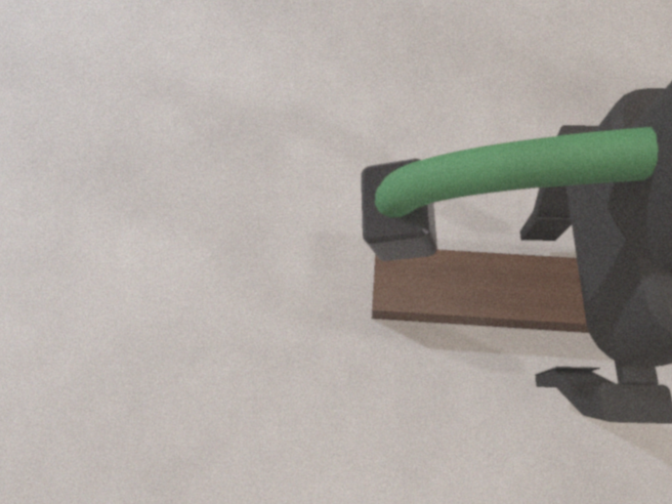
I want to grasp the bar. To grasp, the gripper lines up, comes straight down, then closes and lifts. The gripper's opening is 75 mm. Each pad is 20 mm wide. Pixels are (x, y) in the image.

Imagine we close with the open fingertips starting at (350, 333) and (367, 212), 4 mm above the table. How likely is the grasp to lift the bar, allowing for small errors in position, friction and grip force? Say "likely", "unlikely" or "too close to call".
too close to call
